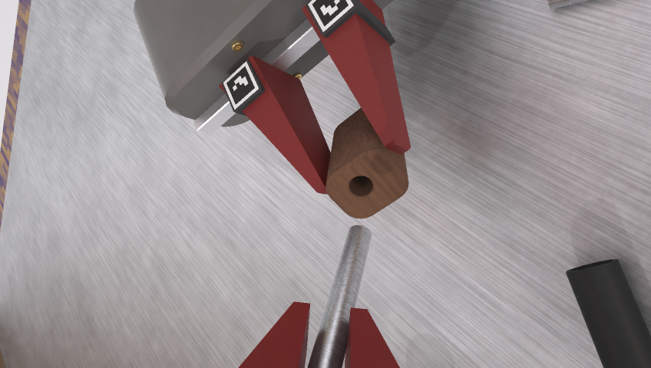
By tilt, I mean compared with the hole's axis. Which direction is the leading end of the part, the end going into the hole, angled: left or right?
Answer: right

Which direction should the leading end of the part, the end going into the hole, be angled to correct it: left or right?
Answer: left

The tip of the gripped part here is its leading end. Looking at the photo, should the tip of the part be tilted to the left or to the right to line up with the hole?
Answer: To the left.

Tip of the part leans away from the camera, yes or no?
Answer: No

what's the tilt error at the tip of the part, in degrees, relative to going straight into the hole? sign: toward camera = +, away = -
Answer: +5°

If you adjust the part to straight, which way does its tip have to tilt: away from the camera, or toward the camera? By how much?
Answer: Away from the camera, 5 degrees

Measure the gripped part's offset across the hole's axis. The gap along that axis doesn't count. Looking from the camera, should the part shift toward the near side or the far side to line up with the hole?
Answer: Near side
